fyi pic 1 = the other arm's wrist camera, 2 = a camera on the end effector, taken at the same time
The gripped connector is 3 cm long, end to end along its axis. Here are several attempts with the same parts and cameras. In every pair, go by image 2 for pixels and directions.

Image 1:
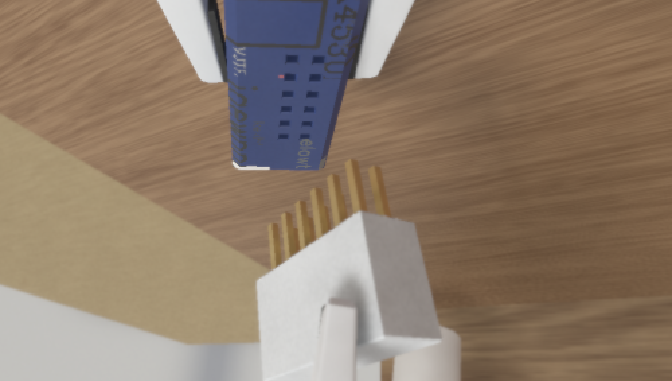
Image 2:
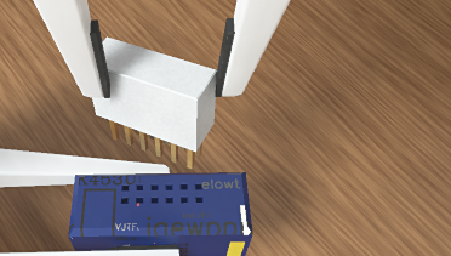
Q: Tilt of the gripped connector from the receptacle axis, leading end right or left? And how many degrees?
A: Right, 1.7°
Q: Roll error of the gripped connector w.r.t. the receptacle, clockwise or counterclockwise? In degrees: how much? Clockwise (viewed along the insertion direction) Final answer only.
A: Clockwise, 28.4°
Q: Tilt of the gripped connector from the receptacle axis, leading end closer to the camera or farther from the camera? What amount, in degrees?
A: Closer, 3.8°
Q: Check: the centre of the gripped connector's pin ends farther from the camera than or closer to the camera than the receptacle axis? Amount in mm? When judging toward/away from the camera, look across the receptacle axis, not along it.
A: Farther, 2.7 mm
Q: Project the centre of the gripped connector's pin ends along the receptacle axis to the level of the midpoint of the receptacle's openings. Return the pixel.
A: (158, 186)

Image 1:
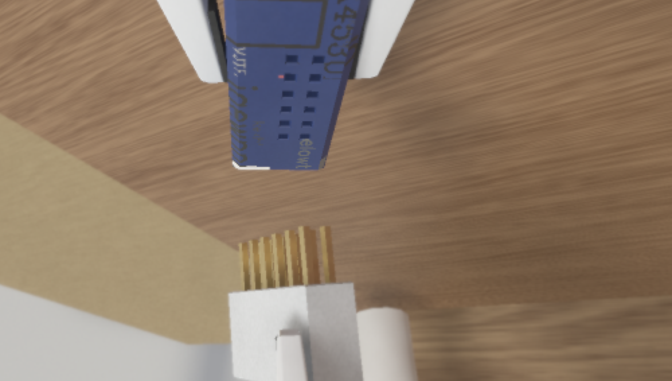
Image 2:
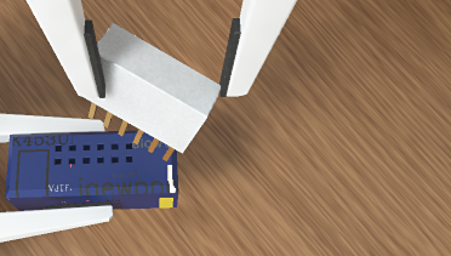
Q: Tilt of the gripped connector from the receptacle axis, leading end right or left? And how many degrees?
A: Left, 16.9°
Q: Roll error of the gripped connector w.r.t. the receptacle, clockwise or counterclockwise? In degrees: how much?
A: Clockwise, 27.5°
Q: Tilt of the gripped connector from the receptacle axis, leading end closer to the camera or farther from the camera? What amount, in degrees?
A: Closer, 0.7°
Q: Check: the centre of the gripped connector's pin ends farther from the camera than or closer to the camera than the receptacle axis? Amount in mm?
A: Closer, 7.0 mm
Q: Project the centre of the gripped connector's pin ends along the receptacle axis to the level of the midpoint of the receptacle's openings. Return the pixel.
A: (136, 161)

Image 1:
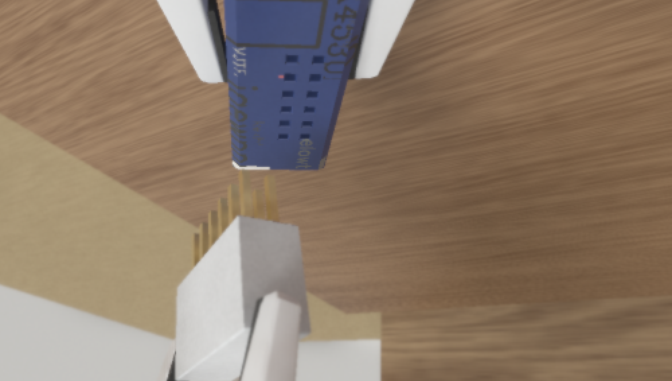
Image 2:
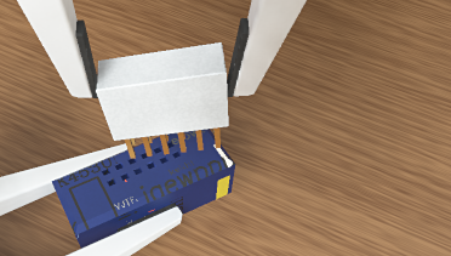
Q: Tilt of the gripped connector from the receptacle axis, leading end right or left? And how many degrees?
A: Right, 5.8°
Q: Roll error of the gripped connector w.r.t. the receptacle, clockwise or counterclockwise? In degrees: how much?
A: Clockwise, 24.7°
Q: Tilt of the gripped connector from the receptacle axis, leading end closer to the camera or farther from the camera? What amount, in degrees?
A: Closer, 1.6°
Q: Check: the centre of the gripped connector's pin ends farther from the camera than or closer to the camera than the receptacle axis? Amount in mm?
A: Closer, 10.9 mm
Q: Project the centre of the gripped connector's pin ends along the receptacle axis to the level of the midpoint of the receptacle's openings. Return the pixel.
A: (176, 185)
